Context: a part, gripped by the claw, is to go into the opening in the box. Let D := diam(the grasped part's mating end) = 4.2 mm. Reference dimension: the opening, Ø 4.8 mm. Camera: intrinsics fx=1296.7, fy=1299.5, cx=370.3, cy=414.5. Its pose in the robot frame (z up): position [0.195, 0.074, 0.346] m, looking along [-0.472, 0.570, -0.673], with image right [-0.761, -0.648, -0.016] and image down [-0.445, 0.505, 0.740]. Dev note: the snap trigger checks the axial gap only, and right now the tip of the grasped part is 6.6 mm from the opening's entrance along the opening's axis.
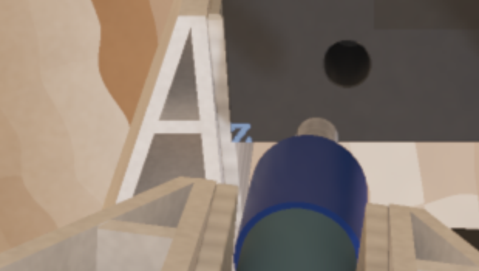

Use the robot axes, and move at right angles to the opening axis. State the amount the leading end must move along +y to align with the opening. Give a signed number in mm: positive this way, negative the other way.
-5.7
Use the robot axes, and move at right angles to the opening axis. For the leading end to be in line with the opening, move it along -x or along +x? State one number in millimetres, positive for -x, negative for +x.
-1.2
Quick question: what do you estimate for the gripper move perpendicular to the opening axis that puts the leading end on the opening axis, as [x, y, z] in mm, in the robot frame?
[1.2, -5.7, -1.3]
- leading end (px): (317, 137)
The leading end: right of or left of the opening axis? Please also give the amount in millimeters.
2.2 mm left
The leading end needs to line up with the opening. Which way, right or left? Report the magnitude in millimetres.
2.2 mm right
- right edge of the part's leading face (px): (338, 139)
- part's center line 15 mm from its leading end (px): (308, 198)
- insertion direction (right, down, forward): [0.01, -0.55, 0.83]
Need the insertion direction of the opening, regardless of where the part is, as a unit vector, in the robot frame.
[-0.16, 0.19, -0.97]
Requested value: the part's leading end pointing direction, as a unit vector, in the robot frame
[-0.16, 0.18, -0.97]
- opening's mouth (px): (346, 63)
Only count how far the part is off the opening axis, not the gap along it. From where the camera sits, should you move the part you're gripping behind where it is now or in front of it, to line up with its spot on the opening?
In front
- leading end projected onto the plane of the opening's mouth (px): (320, 113)
